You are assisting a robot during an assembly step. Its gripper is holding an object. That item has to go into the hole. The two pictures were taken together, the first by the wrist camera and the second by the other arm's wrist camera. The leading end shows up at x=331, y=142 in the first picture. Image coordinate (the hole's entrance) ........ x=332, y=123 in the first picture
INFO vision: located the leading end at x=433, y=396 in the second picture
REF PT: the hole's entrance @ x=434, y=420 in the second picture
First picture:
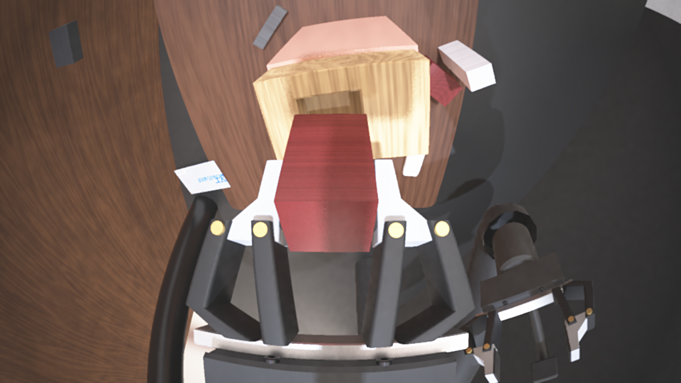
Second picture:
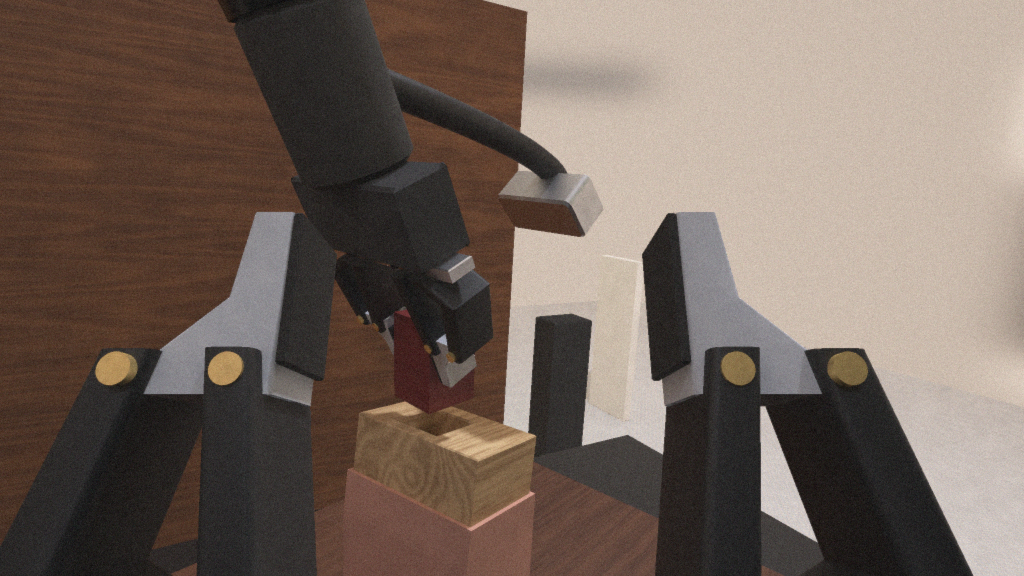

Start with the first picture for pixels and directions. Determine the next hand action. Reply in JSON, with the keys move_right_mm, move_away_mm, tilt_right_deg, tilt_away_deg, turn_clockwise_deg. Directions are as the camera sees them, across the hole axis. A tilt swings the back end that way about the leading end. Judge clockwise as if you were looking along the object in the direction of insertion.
{"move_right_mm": -0.7, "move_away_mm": -2.3, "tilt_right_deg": -3, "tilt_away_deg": -8, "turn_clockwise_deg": -9}
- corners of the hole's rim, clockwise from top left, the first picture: x=295, y=100, x=359, y=91, x=366, y=147, x=308, y=153
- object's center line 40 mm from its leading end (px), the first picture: x=328, y=221
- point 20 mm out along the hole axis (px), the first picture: x=328, y=145
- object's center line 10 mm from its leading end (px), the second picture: x=434, y=378
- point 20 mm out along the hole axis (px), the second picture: x=438, y=382
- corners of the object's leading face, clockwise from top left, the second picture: x=394, y=395, x=438, y=381, x=473, y=398, x=429, y=414
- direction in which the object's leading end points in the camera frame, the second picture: [-0.04, 0.98, 0.21]
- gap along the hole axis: 13 mm
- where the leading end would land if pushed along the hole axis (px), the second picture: x=431, y=421
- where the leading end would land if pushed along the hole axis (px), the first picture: x=333, y=128
